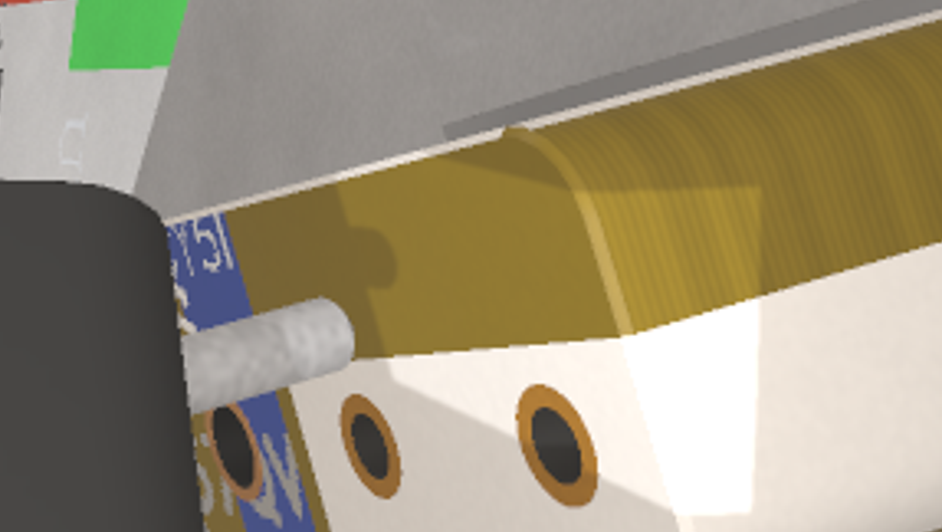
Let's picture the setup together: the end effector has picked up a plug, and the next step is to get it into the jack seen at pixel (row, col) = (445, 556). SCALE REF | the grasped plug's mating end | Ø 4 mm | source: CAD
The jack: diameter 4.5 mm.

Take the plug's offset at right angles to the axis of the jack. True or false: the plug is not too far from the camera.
True
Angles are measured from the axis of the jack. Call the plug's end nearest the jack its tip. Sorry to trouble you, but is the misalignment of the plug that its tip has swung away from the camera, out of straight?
Yes
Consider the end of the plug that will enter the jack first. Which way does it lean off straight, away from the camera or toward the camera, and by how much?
Away from the camera, 10.8°
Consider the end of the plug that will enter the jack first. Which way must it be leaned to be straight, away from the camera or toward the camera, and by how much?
Toward the camera, 10.8°
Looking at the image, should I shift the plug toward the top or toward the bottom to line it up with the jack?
Shift it toward the bottom of the image.
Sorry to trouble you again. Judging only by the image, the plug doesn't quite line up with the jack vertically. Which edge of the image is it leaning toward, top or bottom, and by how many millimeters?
Top, 9 mm
